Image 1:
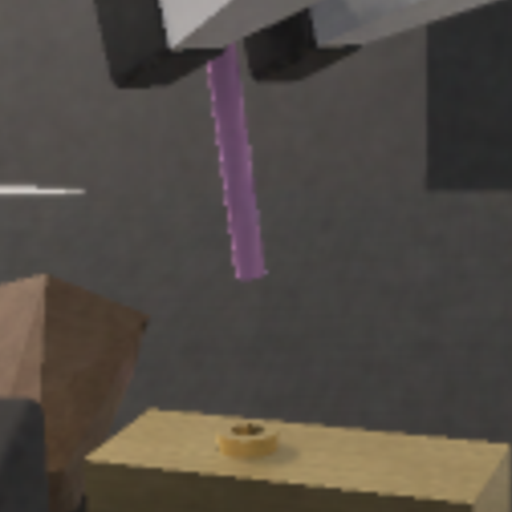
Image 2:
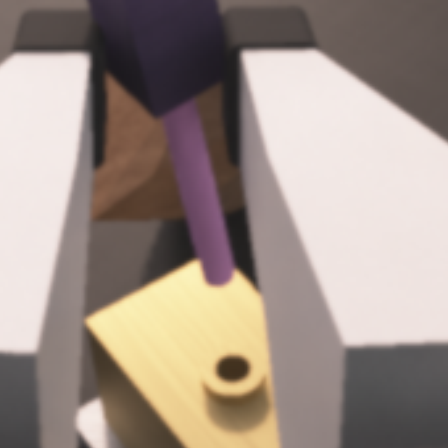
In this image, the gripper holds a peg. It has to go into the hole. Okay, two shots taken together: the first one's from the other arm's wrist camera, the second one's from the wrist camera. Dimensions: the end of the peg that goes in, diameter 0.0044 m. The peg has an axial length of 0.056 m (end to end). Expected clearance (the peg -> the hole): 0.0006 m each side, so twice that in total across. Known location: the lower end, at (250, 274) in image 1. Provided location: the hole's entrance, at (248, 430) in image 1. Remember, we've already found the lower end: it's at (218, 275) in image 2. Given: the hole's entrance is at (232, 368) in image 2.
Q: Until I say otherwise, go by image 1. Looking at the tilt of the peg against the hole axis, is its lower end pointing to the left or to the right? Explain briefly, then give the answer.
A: Lower end at (250, 274)
30 mm back along its center line: (224, 77)
If it were straight, that would be at (243, 73)
The difference has a component of 18.8 px to the left
At about 6.93 px/mm, that's 18.8 / 6.93 = 2.7 mm
Its top leans asin(2.7 / 30) = 5° that way, so its lower end points to the right
Final answer: right
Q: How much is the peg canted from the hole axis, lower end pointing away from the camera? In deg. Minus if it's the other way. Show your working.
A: If it were straight, the peg would be seen about 76° from end-on
It's seen about 72° from end-on
Its top leans 76 - 72 = 4° nearer to the camera, so its lower end points further from the camera
Final answer: 4
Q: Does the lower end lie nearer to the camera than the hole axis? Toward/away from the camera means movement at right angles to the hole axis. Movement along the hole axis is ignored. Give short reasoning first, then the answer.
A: Image 1: lower end at (250, 274), hole at (248, 430)
Image 2: lower end at (218, 275), hole at (232, 368)
Let g be the gap along the axis, d the offset away from image 1's camera, and s the offset to the right in image 1
s ≈ 1.4 mm
In image 1 it looks 23.8 mm out along the axis: 0.94 g + 0.34 d = 23.8
In image 2 it looks -1.1 mm across the axis (right is positive): 0.59 d + 0.81 s = -1.1
Solving: g = 26.7 mm, d = -3.8 mm
Final answer: yes
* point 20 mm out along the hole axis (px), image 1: (243, 310)
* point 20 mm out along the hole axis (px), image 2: (227, 284)
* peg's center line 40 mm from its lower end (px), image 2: (165, 56)
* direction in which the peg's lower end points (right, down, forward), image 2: [0.18, 0.78, 0.60]
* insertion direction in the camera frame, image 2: [0.07, 0.79, 0.61]
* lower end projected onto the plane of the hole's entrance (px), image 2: (226, 389)
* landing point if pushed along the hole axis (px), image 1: (256, 437)
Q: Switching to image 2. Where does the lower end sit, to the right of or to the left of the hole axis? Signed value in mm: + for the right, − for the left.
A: -1.1
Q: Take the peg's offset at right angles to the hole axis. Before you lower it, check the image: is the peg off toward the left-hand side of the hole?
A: Yes
